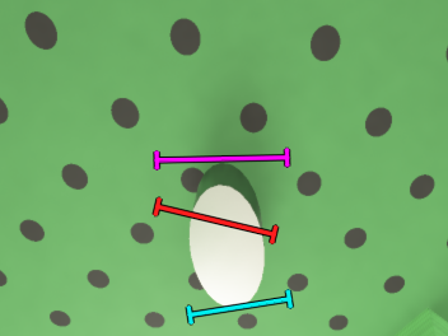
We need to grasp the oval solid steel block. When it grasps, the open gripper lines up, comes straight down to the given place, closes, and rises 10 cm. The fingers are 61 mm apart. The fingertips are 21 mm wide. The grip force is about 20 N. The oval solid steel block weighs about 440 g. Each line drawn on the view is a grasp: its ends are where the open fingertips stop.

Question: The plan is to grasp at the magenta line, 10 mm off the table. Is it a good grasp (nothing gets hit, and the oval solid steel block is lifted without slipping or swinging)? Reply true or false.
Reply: false
